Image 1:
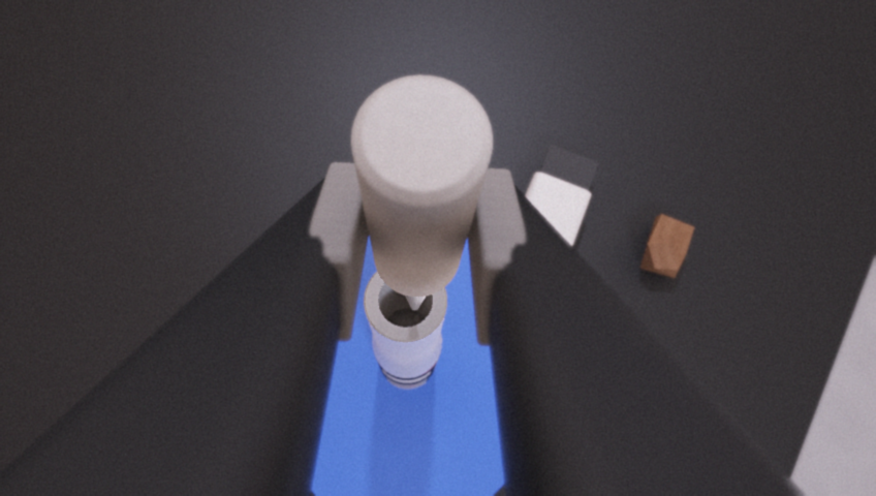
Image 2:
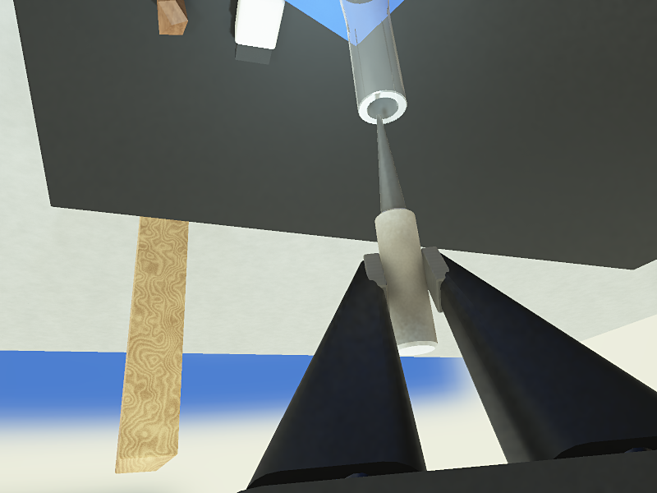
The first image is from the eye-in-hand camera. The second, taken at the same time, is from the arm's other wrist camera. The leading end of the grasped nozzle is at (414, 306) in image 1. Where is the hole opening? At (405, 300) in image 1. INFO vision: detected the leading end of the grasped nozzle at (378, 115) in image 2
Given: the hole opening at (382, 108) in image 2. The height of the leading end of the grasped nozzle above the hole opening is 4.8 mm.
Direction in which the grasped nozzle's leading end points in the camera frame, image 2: [-0.08, -0.90, 0.44]
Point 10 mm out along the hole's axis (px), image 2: (386, 130)

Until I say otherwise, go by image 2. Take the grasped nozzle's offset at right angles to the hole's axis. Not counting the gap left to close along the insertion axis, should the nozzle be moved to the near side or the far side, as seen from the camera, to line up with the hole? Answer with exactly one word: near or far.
far

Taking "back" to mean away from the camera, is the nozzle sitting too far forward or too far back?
too far forward
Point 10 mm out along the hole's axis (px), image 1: (405, 290)

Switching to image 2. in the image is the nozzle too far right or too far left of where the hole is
too far left
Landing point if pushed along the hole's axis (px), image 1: (414, 310)
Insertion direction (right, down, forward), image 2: [-0.08, -0.90, 0.44]
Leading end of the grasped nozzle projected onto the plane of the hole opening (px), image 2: (377, 105)
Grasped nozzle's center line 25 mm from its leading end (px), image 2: (387, 174)

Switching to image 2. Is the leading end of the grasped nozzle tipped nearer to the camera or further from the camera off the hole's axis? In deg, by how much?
0 degrees

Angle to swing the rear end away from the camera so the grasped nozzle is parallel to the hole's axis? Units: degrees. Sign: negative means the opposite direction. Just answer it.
0
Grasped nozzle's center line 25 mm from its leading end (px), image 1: (416, 279)

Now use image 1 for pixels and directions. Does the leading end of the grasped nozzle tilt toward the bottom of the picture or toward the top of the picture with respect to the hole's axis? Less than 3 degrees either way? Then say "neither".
neither
